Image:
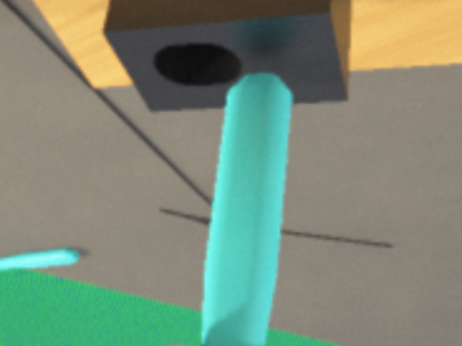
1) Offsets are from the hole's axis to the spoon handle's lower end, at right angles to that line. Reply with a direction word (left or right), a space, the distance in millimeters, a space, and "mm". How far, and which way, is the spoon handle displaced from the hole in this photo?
right 14.5 mm
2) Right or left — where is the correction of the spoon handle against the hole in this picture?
Left
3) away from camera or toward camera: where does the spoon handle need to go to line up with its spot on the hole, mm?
away from camera, 2.9 mm
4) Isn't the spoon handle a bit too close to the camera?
Yes
